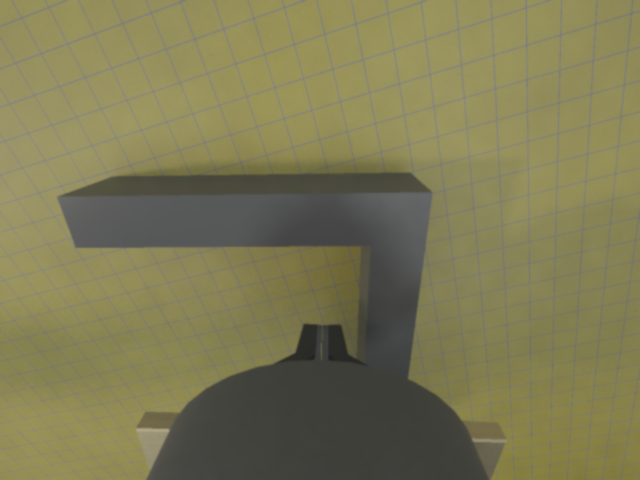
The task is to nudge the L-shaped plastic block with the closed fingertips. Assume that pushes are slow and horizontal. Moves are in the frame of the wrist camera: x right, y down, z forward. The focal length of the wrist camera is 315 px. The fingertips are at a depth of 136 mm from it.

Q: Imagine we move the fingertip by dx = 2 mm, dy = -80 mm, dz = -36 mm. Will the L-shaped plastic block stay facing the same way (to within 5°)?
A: Yes.

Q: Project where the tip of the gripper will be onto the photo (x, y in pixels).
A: (330, 118)

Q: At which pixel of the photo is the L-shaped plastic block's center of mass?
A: (322, 282)

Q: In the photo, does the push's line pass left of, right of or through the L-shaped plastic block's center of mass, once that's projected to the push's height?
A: Through it
